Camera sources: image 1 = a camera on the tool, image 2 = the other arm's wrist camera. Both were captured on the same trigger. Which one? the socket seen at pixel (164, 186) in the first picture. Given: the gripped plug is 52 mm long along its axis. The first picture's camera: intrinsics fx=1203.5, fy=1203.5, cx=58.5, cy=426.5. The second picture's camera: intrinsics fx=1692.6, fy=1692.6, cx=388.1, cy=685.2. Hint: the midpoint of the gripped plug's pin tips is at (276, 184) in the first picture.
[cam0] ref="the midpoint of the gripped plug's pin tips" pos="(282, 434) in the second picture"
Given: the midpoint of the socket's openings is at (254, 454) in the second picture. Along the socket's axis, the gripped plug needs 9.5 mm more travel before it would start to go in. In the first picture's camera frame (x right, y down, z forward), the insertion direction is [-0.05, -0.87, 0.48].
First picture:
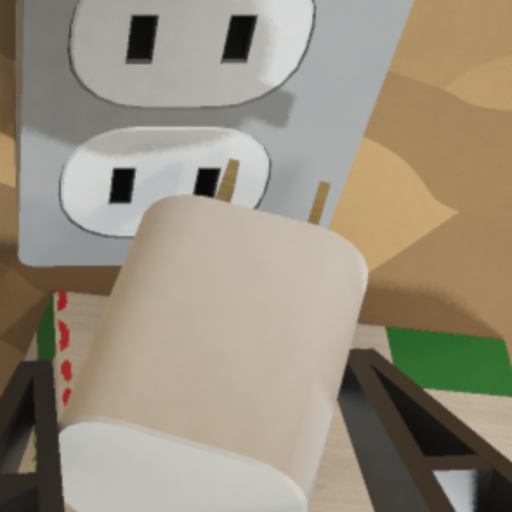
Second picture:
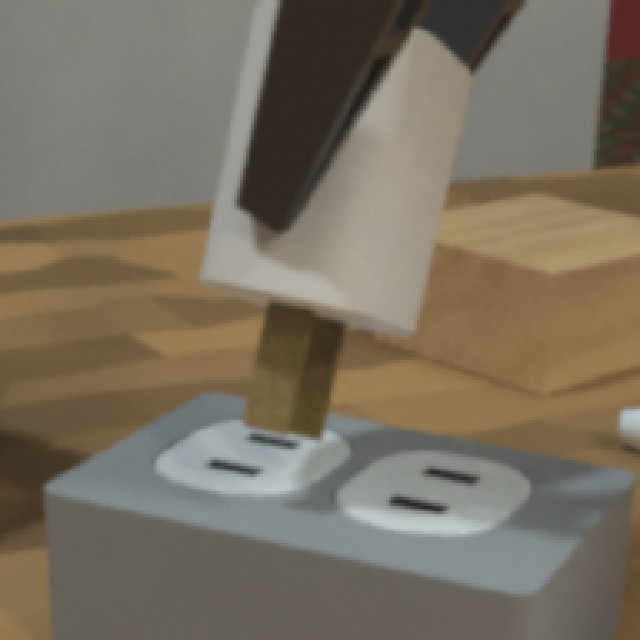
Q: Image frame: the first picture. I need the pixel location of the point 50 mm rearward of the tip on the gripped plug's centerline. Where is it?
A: (178, 480)

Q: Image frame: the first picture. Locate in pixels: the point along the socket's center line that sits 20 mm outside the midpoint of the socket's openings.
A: (176, 295)

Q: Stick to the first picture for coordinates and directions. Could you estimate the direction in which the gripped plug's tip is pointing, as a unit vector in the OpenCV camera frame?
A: [0.32, -0.80, 0.50]

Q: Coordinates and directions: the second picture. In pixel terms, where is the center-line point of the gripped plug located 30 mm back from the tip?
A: (330, 212)

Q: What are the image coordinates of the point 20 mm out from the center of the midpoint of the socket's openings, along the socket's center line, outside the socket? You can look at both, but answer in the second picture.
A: (255, 321)

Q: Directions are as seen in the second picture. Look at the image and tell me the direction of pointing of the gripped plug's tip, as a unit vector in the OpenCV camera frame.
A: [-0.22, 0.96, 0.15]

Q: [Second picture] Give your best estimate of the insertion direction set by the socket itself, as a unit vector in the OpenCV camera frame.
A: [-0.04, 0.88, 0.47]

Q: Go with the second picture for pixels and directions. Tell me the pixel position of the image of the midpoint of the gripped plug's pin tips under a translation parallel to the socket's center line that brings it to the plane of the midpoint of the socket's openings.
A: (281, 498)

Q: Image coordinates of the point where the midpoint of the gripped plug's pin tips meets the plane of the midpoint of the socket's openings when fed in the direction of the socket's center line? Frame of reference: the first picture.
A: (267, 133)

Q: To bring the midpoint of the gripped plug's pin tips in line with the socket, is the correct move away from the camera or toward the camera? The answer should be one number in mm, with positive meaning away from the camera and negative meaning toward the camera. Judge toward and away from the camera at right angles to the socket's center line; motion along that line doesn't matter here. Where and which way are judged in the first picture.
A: 8

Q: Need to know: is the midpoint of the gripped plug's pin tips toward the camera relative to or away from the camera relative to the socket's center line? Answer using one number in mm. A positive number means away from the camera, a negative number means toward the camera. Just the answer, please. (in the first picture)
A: -8

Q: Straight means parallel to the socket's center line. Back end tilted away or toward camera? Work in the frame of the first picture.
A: toward

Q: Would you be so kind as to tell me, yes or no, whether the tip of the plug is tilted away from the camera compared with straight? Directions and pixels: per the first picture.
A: Yes

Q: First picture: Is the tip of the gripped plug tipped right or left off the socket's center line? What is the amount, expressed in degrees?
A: Right, 20°

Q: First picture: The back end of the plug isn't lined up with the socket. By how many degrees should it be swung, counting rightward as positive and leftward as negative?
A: +20°

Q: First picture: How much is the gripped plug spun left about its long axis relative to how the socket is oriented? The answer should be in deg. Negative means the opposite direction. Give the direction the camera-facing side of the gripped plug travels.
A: 2
